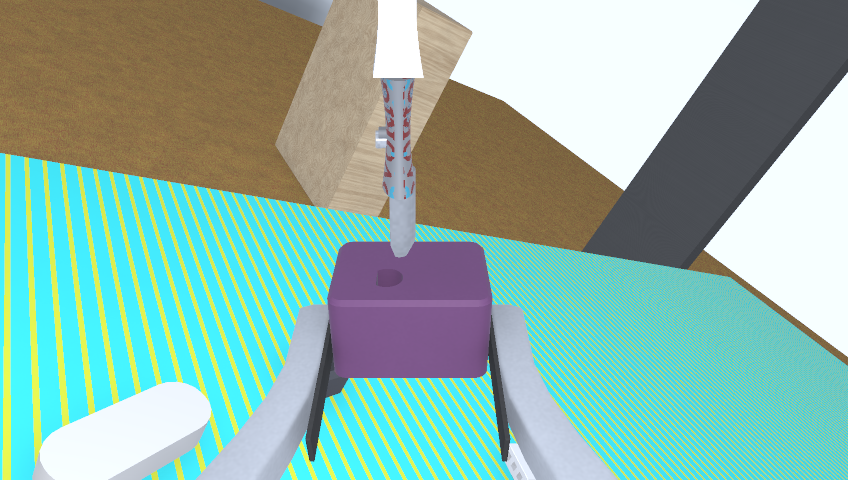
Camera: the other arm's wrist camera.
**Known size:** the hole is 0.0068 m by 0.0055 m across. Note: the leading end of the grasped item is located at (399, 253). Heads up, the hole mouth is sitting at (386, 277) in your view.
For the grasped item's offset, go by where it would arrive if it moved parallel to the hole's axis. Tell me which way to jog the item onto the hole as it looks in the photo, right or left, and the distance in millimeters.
Left, 2.6 millimeters
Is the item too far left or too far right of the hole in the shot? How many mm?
Right, 2.6 mm
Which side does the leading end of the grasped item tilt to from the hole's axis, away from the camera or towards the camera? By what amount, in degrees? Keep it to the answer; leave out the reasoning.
Towards, 3 degrees
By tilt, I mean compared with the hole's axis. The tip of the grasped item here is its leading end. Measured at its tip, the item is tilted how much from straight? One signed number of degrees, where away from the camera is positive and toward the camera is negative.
-3°
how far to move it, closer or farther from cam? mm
farther, 6.4 mm
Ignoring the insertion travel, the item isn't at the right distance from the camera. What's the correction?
Move it farther from the camera.
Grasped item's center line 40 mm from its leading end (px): (396, 28)
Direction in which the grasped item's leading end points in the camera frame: [-0.01, 0.89, 0.46]
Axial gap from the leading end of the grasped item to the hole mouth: 9.7 mm
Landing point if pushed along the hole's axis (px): (400, 295)
